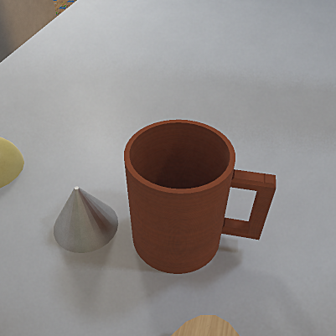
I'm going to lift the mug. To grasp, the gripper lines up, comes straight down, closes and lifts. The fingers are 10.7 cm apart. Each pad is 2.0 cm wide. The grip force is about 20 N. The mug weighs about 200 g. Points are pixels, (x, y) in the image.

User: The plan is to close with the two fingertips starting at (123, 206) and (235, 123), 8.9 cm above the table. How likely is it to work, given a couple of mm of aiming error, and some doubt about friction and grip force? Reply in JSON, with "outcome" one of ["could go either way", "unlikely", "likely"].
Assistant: {"outcome": "could go either way"}
